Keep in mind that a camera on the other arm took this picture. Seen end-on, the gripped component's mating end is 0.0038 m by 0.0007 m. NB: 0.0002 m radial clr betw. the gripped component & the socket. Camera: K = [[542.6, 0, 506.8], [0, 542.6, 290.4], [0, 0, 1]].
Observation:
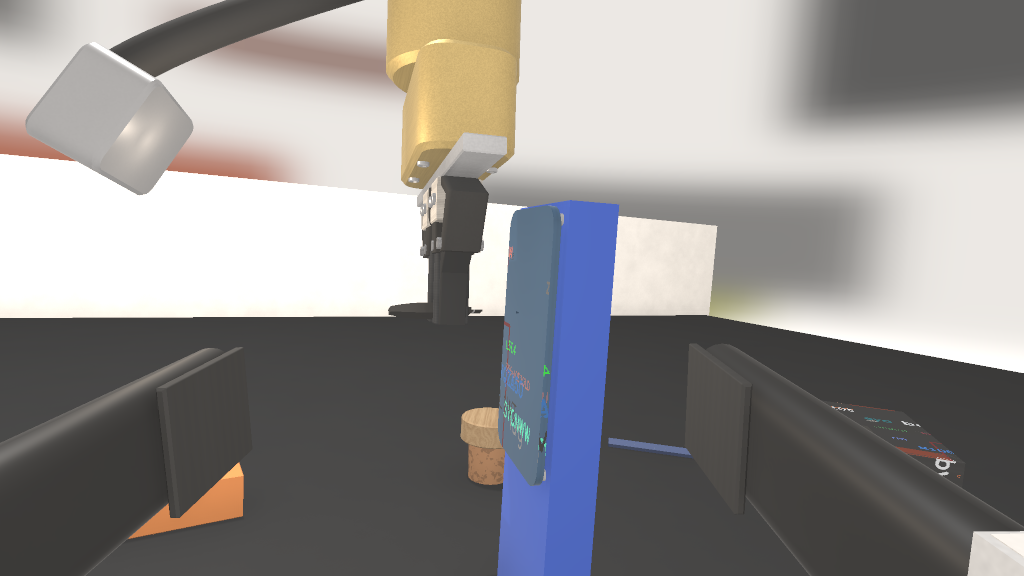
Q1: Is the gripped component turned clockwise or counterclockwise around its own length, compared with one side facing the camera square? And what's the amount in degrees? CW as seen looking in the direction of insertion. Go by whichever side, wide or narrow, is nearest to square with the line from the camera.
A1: Can't tell exactly from this view: somewhere between 0° and 54° counterclockwise. I'd look again from closer, or from another side.

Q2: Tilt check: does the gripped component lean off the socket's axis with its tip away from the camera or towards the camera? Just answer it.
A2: Away

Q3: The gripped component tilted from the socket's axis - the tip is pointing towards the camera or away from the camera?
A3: Away

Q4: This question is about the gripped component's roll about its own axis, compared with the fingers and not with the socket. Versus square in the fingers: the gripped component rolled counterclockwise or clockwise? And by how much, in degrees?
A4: Unclear from this view: probably between 10° clockwise and 44° counterclockwise. A closer look or another angle would help.

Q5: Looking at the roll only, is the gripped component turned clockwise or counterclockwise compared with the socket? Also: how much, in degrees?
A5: Hard to tell from this view: somewhere between 6° counterclockwise and 60° counterclockwise. A closer look or another angle would help.

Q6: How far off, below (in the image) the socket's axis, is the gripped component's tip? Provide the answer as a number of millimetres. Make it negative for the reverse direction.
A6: -0.1

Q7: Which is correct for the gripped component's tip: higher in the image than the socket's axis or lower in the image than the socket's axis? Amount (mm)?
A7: 0.1 mm higher
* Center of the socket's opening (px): [517, 312]
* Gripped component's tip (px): [480, 311]
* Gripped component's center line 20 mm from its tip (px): [437, 311]
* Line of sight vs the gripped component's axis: 70°
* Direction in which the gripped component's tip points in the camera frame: [0.92, 0.03, 0.39]
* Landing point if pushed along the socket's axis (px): [519, 312]
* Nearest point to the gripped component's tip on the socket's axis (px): [479, 311]
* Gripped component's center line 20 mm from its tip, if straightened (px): [436, 310]
